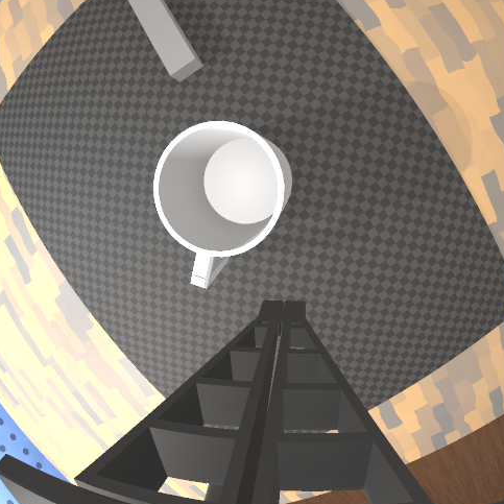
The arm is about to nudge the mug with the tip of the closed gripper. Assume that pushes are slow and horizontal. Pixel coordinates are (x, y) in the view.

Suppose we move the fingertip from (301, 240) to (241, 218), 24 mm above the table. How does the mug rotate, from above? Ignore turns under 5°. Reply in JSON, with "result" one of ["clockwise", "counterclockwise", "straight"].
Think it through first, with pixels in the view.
In the view, it goes mostly left.
The center of mass is at (233, 191). Projected to the push's height, it's at (238, 190).
The push's line passes below the center of mass.
Pushing left, below the center of mass, turns it clockwise.
Answer: {"result": "clockwise"}
